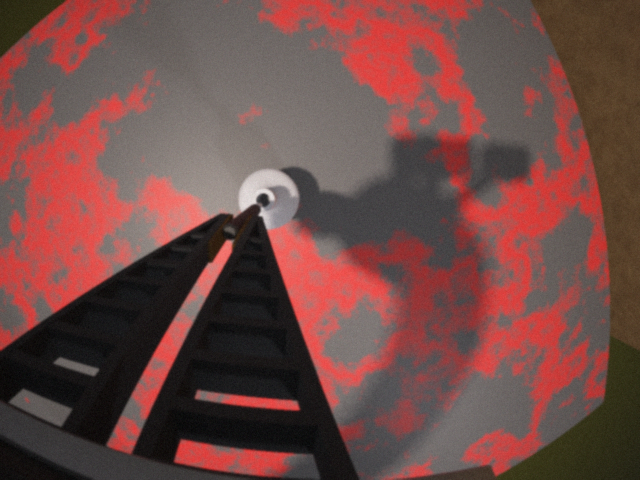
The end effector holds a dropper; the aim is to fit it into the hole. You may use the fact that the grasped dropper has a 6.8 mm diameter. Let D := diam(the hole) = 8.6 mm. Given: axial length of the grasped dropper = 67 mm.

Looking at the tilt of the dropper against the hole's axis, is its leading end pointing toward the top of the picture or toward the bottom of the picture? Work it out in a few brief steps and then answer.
Leading end at (260, 204)
50 mm back along its center line: (239, 223)
If it were straight, that would be at (246, 208)
The difference has a component of 14.5 px toward the bottom of the picture
At about 2.27 px/mm, that's 14.5 / 2.27 = 6.4 mm
Its rear end leans asin(6.4 / 50) = 7° that way, so its leading end points toward the top of the picture
Answer: Up
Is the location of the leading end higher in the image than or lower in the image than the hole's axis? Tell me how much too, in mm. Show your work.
Leading end at (260, 204), hole at (263, 200)
Gap along the axis ≈ 0.2 mm
Pushed straight in, it lands at (260, 204)
Its miss has a component of 4.4 px toward the bottom of the picture
Scale that way ≈ 1.69 px/mm
Offset = 4.4 / 1.69 = 2.6 mm
Answer: 2.6 mm lower
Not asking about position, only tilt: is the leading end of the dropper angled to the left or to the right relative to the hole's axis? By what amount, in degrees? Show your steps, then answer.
Leading end at (260, 204)
50 mm back along its center line: (239, 223)
If it were straight, that would be at (246, 208)
The difference has a component of 7.4 px to the left
At about 2.22 px/mm, that's 7.4 / 2.22 = 3.3 mm
Its rear end leans asin(3.3 / 50) = 4° that way, so its leading end points to the right
Answer: 4 degrees right
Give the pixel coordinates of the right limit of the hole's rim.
(270, 199)
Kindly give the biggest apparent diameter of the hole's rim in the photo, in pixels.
14
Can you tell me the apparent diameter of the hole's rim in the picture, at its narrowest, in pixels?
14
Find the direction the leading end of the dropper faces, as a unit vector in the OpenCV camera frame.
[0.01, -0.27, 0.96]
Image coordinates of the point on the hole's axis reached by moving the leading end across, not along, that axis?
(263, 200)
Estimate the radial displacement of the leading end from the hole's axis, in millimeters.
2.9
